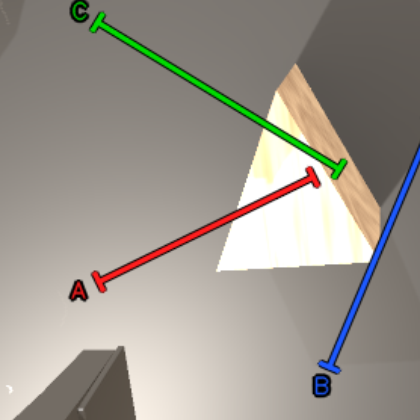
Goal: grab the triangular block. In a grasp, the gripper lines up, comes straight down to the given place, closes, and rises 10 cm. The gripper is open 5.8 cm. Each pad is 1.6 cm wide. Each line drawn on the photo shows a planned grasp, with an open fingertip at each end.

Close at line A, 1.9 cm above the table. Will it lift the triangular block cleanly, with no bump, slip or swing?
No
